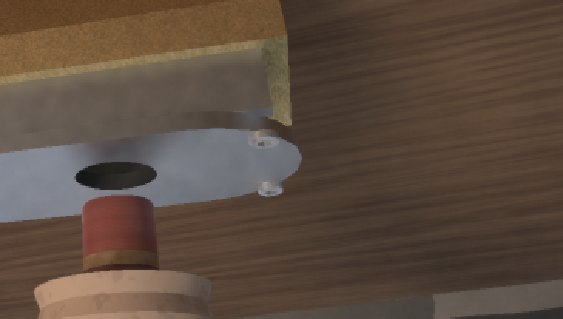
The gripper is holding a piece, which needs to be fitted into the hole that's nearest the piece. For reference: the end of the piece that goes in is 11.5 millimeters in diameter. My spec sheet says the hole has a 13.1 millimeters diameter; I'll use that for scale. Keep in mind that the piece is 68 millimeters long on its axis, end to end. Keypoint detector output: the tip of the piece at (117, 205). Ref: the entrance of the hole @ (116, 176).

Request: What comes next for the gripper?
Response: It's lined up and straight, so push it straight in.
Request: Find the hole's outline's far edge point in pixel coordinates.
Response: (116, 189)
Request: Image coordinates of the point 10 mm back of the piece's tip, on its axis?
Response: (121, 273)
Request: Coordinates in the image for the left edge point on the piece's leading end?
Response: (83, 207)
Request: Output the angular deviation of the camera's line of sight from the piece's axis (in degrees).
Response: 74
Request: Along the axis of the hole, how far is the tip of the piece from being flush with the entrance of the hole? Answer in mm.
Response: 4.7 mm
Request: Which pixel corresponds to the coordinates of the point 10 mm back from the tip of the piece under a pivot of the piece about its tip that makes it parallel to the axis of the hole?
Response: (121, 273)
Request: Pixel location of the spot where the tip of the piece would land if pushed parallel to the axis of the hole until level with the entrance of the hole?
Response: (116, 176)
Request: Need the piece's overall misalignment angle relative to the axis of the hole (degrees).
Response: 0
